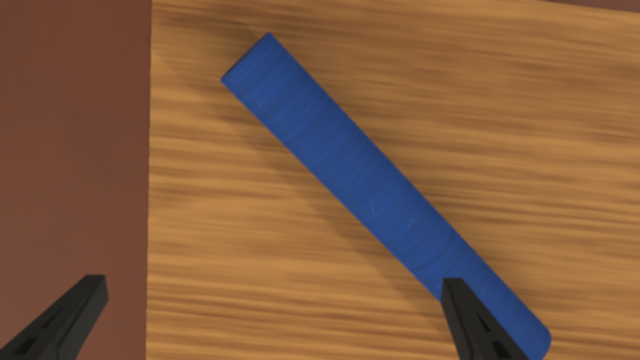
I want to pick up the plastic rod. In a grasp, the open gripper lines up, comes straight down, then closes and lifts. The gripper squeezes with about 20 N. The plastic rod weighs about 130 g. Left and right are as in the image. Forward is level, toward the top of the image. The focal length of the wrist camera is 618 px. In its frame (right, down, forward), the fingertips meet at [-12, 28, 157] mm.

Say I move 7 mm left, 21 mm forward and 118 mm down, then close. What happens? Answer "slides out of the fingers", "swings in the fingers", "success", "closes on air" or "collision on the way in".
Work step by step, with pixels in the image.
Open fingertips: [174, 95] and [376, 97]
Their height above the table: 27 mm
Way in: clear.
The fingers overlap it by 3 mm from their tips.
They meet a corner or a slope.
That's too steep for friction to hold.
Answer: slides out of the fingers

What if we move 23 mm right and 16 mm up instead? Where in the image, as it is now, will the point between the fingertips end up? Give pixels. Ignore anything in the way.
[369, 324]

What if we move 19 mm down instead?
[277, 253]
